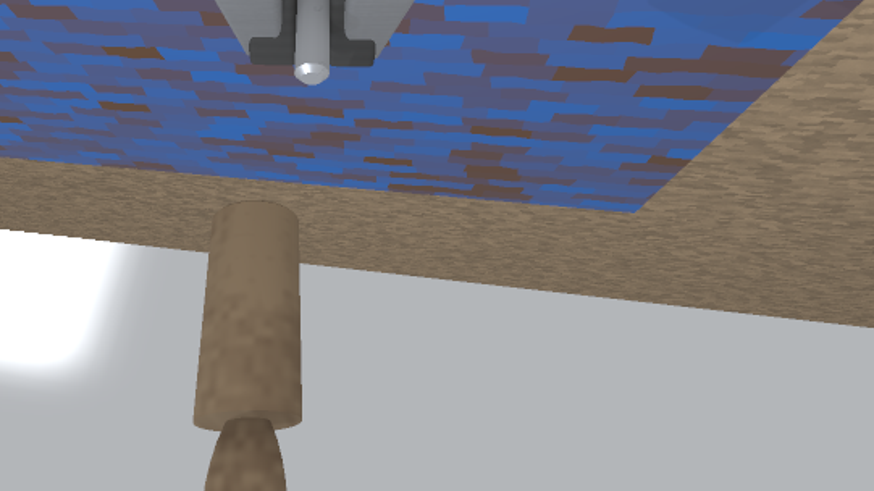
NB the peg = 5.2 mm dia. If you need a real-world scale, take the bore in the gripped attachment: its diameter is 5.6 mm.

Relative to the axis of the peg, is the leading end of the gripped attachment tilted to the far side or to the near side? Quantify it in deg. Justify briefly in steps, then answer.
If it were straight, the gripped attachment would be seen about 71° from end-on
It's seen about 62° from end-on
Its rear end leans 71 - 62 = 9° to the near side, so its leading end points to the far side
=> far side, 9°

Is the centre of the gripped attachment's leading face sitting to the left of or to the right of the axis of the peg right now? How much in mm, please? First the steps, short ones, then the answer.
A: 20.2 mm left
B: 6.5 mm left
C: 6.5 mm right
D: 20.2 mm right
Leading end at (255, 220), peg at (311, 78)
Gap along the axis ≈ 23.8 mm
Pushed straight on, it lands at (267, 57)
Its miss has a component of 44.9 px left
Scale that way ≈ 6.93 px/mm
Offset = 44.9 / 6.93 = 6.5 mm
=> B

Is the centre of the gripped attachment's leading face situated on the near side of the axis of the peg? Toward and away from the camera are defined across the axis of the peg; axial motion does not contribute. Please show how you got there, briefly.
Leading end at (255, 220), peg at (311, 78)
Gap along the axis ≈ 23.8 mm
Pushed straight on, it lands at (267, 57)
Its miss has a component of 19.0 px to the near side
Scale that way ≈ 3.94 px/mm
Offset = 19.0 / 3.94 = 4.8 mm
=> yes

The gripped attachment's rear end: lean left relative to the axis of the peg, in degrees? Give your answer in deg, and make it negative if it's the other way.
-2
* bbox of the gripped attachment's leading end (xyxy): [212, 198, 298, 240]
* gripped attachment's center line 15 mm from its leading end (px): (250, 354)
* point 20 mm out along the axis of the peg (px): (308, 207)
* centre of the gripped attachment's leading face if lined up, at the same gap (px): (308, 235)
